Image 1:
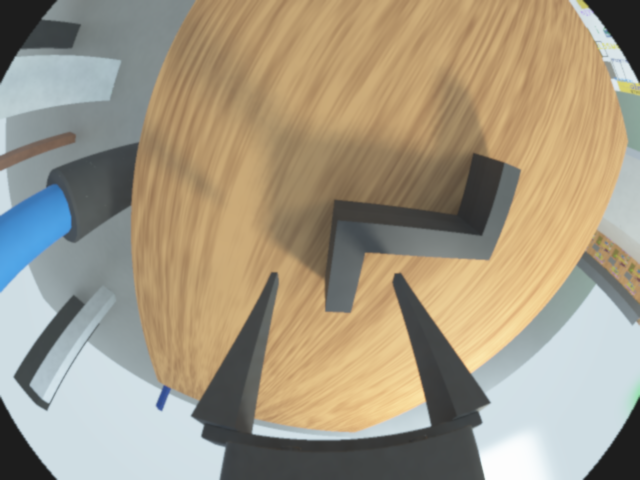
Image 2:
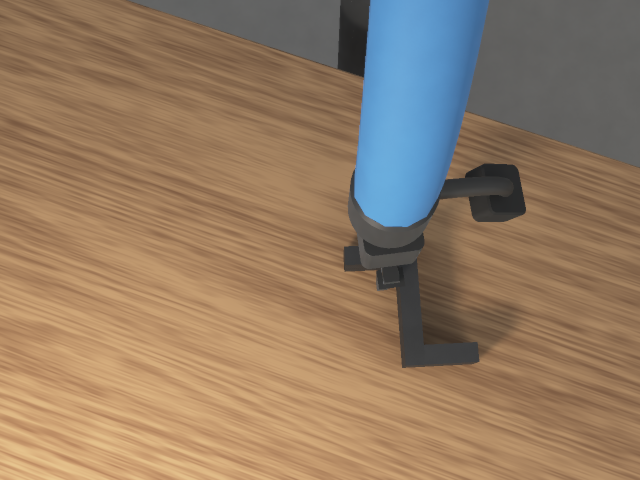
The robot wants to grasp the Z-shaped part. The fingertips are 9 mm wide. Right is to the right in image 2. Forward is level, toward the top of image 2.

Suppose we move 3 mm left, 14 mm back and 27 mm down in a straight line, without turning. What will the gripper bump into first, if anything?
Nothing
